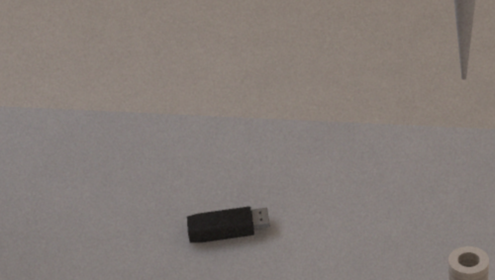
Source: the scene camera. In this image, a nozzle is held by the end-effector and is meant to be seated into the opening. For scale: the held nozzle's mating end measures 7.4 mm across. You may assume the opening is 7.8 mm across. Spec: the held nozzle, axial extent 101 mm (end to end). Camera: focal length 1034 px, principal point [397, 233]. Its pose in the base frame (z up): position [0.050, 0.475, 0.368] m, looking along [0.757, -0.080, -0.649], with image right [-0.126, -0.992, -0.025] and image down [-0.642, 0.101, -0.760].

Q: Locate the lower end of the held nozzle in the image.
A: [464, 78]
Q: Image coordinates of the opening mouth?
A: [468, 259]
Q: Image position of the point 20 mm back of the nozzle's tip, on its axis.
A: [464, 16]
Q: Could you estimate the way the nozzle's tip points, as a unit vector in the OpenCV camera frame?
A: [0.03, 0.85, 0.53]
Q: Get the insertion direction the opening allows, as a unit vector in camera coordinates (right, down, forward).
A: [0.03, 0.76, 0.65]
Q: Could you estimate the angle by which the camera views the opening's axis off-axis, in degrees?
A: 48 deg
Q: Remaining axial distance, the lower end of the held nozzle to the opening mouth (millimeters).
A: 73.2 mm
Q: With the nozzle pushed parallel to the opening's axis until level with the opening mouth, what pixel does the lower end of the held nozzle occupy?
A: [460, 256]
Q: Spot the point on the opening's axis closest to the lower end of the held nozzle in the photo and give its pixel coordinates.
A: [473, 81]
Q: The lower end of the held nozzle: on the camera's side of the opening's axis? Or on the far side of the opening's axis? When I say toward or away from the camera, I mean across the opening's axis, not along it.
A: Far side
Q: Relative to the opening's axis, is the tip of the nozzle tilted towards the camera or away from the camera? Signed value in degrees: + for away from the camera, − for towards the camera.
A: -9
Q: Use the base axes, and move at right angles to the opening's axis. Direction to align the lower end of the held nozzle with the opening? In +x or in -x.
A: -x
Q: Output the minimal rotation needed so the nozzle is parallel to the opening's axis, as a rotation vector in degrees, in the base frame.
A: [-1, -9, 0]
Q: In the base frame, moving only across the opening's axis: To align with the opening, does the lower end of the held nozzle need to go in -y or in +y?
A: -y
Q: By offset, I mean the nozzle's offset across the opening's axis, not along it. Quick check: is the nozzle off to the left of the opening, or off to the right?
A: It's off to the left.
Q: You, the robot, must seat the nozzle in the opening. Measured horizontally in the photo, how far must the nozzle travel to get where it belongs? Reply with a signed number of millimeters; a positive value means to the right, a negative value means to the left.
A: +2.9 mm
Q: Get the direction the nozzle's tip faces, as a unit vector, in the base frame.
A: [-0.15, 0.02, -0.99]
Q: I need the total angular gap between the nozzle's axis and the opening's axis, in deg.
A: 9 deg
